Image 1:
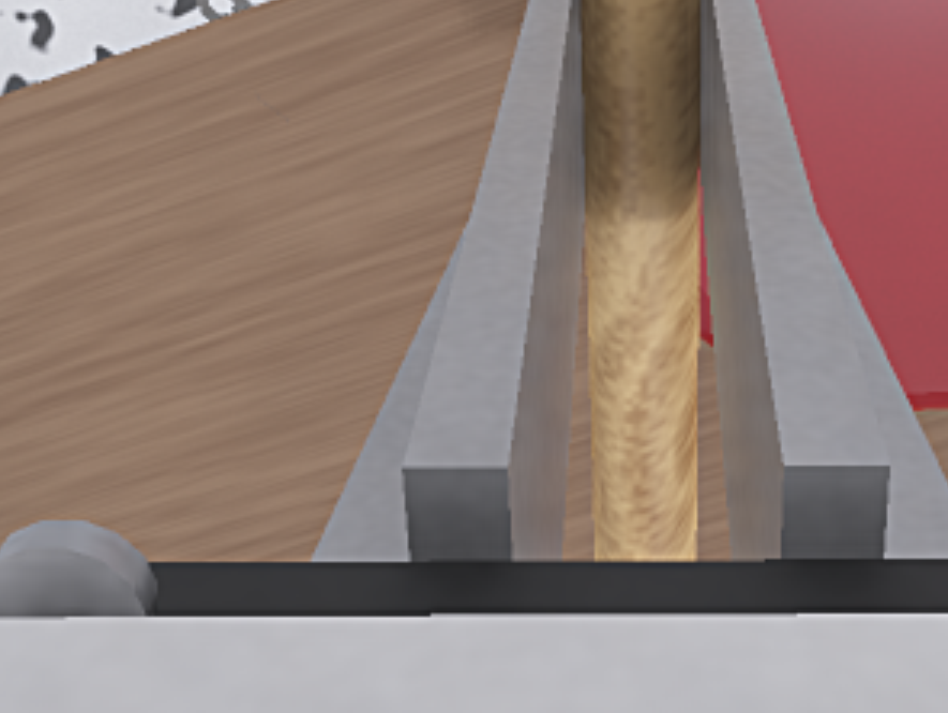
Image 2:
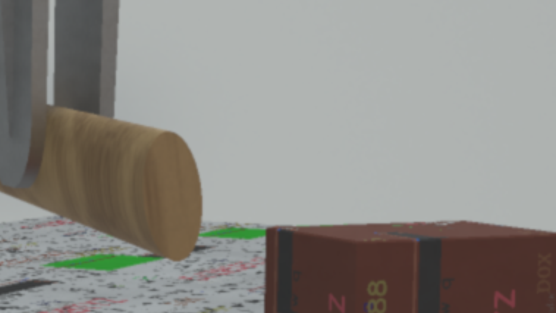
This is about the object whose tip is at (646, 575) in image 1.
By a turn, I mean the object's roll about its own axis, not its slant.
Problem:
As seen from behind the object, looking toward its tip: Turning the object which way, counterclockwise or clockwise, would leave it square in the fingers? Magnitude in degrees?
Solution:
9 degrees counterclockwise
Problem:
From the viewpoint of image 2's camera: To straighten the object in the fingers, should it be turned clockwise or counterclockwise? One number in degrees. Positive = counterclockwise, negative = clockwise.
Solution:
-9
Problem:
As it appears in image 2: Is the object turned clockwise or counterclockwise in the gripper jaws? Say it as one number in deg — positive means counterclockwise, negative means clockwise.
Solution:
9
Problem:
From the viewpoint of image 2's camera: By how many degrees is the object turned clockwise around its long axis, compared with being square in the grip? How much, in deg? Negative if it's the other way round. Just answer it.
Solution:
-9
